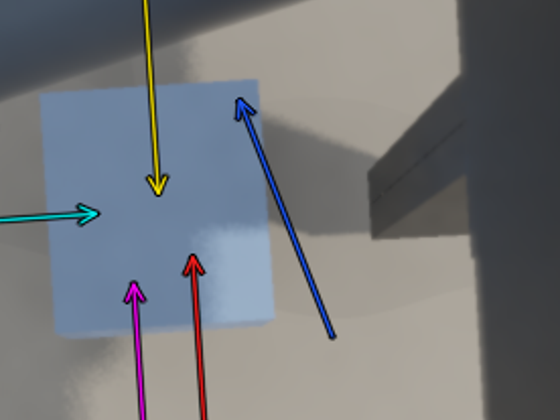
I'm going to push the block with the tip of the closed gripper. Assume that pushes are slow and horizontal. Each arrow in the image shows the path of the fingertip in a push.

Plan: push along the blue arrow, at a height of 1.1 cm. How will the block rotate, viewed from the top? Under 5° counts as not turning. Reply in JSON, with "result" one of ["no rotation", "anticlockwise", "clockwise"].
{"result": "anticlockwise"}
